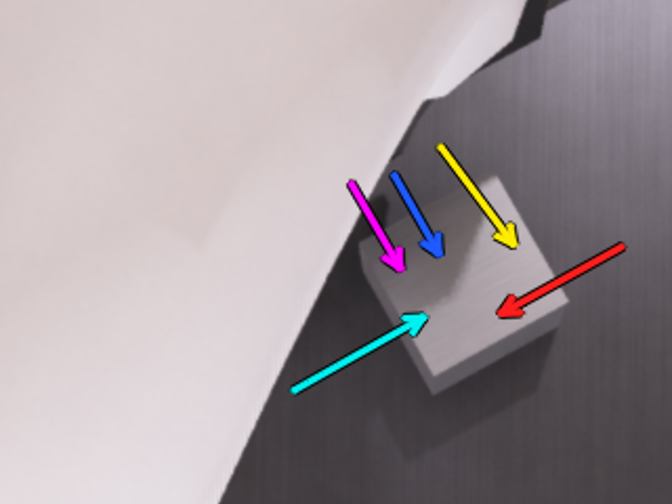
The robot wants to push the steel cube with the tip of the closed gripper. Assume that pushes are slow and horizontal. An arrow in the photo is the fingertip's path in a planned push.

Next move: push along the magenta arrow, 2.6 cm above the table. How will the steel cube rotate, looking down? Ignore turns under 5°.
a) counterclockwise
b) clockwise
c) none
a
